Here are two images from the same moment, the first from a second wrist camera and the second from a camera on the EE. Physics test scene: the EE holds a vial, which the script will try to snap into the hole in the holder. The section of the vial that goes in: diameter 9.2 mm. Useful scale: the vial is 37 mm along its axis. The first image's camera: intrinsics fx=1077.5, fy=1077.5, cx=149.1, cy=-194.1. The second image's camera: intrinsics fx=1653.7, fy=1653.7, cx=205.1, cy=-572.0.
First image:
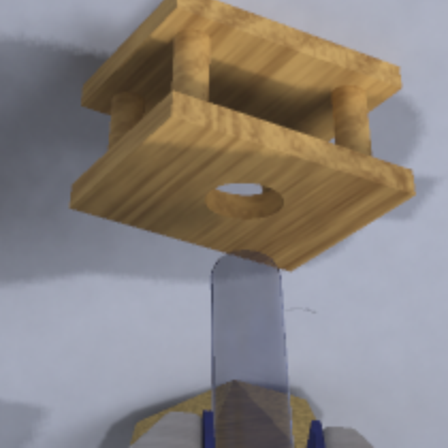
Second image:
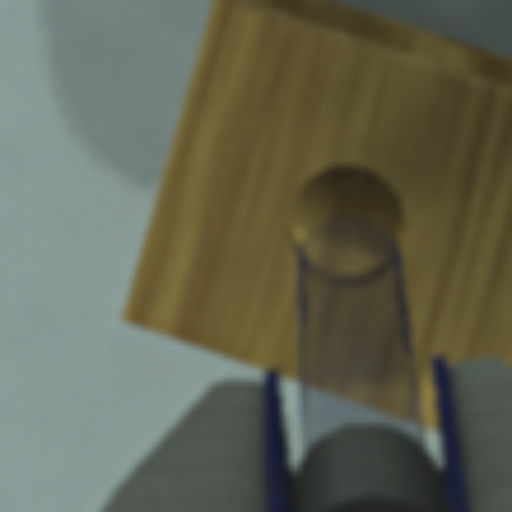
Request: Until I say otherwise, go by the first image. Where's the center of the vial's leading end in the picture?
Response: [245, 269]
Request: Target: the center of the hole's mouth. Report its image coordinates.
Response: [244, 201]
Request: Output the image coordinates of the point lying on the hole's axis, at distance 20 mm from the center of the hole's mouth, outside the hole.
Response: [245, 355]
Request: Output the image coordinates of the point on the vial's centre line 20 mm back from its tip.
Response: [251, 423]
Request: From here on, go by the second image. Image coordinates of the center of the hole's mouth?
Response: [347, 226]
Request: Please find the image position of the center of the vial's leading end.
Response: [349, 260]
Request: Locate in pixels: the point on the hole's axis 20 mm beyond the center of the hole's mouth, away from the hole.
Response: [352, 304]
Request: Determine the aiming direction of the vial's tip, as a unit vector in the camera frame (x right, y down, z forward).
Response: [0.04, -0.06, 1.00]
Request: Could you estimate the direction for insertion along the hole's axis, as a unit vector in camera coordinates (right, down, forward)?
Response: [0.07, 0.15, 0.99]
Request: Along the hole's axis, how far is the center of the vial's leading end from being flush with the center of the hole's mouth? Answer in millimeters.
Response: 9 mm
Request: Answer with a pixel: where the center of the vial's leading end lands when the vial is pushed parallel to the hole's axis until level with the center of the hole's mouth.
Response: [347, 226]
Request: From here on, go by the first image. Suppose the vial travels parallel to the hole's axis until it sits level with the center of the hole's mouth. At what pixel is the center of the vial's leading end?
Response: [244, 201]
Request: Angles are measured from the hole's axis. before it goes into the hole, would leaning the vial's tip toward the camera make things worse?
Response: no
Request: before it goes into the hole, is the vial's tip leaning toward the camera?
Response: no
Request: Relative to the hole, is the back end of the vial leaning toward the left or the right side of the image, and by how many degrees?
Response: Toward the right side, 2 degrees
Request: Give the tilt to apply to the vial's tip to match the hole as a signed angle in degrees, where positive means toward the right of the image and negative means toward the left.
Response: +2°
